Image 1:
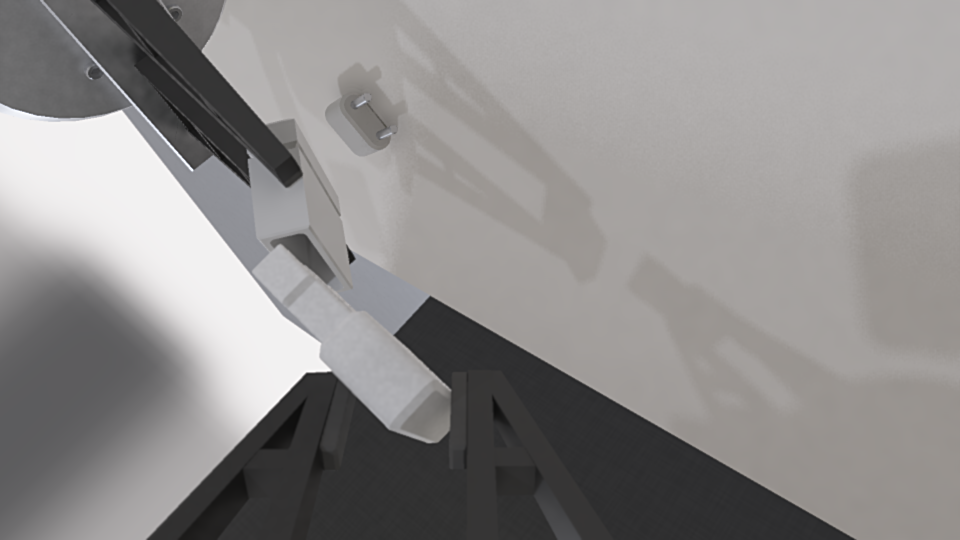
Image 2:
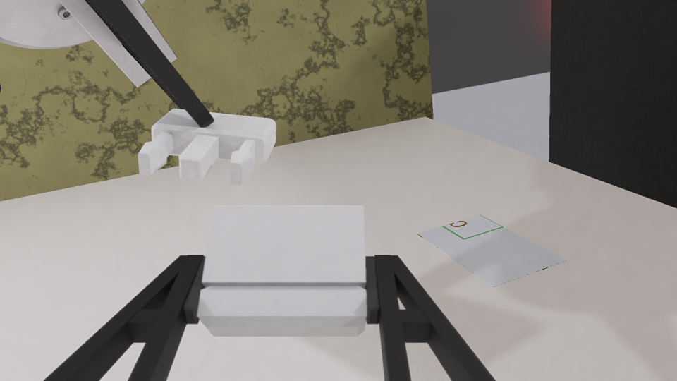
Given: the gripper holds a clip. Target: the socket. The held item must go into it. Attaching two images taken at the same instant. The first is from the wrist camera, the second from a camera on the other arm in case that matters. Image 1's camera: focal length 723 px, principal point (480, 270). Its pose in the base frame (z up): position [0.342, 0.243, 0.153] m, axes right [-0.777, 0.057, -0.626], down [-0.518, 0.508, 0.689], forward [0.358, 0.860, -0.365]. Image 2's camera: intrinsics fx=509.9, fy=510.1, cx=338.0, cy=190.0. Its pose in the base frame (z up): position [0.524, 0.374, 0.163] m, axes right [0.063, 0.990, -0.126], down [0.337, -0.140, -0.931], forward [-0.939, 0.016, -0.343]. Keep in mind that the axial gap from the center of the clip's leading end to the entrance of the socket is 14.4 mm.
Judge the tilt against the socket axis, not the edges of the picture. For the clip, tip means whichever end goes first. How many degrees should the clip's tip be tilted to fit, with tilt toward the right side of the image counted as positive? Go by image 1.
33°

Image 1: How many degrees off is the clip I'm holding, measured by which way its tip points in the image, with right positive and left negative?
-33°

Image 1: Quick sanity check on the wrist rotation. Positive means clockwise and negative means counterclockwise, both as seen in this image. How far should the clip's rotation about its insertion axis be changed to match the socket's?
4°

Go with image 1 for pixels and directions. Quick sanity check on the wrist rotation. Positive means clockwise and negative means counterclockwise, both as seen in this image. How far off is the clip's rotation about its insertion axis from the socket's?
-4°

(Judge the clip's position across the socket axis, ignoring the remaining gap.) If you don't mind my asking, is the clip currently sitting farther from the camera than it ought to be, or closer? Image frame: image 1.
closer

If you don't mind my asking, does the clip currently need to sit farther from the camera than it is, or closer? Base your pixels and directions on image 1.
farther

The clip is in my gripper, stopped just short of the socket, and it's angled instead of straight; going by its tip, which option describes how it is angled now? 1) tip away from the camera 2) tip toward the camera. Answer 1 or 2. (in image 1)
1

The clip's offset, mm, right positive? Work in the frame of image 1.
-2.7 mm

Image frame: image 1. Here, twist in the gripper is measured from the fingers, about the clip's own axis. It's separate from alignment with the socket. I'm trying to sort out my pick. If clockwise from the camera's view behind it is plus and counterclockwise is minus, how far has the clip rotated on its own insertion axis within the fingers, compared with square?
-10°

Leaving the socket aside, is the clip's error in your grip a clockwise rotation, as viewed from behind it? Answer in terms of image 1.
No

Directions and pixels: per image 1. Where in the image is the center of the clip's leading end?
(296, 281)

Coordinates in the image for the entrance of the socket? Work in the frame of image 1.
(309, 267)

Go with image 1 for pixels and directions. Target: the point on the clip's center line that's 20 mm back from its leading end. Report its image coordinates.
(381, 365)

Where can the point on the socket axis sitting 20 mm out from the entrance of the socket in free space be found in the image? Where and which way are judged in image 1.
(323, 361)

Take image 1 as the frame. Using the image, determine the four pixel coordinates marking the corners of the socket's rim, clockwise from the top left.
(267, 240), (304, 232), (345, 288), (314, 296)

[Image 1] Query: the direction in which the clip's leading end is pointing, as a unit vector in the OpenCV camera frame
[-0.72, -0.63, 0.28]

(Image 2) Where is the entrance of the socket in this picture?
(290, 215)

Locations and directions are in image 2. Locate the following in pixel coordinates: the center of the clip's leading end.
(190, 169)

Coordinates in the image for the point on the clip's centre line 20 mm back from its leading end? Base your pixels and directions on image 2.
(212, 140)

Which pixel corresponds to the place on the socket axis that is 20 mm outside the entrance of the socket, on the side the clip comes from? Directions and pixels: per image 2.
(294, 141)

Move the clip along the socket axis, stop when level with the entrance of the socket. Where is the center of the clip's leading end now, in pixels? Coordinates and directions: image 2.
(180, 222)

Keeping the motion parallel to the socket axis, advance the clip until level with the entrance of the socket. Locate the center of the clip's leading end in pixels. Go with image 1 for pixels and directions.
(286, 204)
